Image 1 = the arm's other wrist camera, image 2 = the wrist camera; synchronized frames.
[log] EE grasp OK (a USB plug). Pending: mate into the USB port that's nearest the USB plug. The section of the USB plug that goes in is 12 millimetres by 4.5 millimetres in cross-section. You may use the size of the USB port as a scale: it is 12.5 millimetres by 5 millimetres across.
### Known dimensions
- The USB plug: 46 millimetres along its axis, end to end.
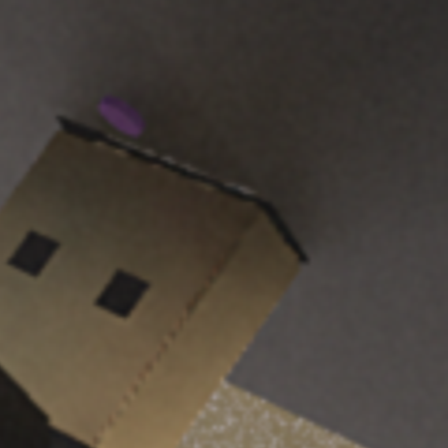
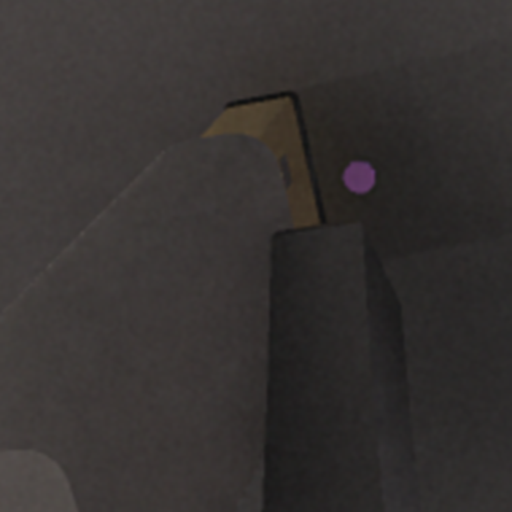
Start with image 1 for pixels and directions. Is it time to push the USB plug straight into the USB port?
Yes. It's lined up and straight, so slide it straight in.

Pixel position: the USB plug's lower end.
x=179, y=193

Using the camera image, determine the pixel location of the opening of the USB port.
x=179, y=188

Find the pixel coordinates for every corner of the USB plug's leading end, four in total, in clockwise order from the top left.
x=57, y=123, x=265, y=204, x=307, y=266, x=104, y=183

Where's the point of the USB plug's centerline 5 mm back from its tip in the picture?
x=111, y=289

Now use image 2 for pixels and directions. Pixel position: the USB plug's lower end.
x=279, y=190

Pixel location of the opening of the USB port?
x=281, y=189

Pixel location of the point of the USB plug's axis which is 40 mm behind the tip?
x=80, y=483

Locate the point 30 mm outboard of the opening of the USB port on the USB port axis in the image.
x=154, y=376

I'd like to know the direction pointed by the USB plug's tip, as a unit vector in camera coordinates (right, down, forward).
[0.21, -0.40, 0.89]

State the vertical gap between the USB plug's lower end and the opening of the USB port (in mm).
0.2 mm

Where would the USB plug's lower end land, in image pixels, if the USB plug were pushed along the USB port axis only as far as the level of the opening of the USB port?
x=279, y=190

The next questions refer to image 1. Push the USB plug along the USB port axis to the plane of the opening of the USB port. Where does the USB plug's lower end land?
x=182, y=190

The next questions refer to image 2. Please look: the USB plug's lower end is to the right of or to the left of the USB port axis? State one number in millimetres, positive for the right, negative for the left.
-0.1
